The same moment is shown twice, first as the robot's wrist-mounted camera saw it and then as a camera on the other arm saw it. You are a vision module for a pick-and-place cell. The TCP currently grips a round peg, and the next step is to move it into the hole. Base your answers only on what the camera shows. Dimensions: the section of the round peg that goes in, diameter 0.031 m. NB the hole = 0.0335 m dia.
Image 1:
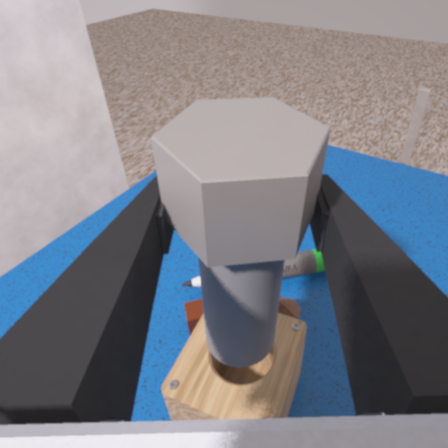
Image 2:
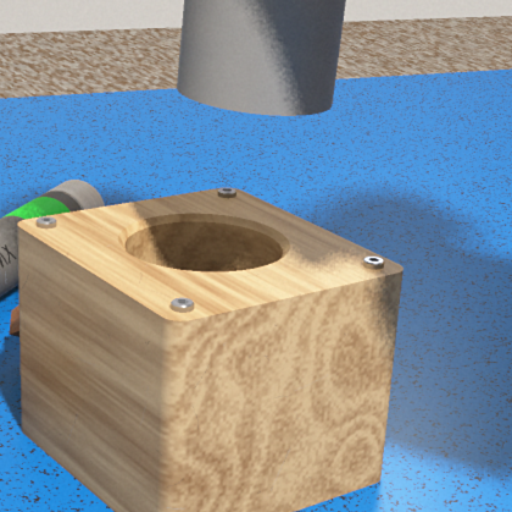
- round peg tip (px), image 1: x=240, y=333
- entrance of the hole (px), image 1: x=242, y=351
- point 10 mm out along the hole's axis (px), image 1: x=242, y=340
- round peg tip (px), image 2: x=254, y=95
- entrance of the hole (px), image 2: x=204, y=241
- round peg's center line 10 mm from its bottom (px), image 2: x=260, y=44
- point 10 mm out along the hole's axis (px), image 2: x=206, y=195
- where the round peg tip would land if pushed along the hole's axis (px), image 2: x=246, y=252
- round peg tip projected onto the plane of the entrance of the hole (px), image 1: x=242, y=370

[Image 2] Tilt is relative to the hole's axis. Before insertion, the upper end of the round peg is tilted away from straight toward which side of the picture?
Right

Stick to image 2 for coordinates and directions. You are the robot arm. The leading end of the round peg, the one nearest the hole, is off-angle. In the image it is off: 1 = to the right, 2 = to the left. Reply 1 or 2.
2

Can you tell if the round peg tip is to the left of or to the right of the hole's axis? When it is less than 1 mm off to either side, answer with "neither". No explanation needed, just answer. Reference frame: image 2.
right

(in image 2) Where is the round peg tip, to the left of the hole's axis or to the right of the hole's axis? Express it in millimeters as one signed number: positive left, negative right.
-8.8

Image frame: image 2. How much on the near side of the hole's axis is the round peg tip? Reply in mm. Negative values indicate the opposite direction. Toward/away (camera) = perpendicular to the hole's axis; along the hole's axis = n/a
5.4

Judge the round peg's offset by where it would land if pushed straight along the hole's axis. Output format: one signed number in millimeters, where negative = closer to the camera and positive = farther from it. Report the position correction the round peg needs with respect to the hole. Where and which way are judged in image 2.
5.4

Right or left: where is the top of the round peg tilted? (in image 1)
right

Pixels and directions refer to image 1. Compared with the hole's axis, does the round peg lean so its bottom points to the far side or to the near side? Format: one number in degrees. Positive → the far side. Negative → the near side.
2

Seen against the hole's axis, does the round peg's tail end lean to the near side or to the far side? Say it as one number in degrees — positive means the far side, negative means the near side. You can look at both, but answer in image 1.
-2
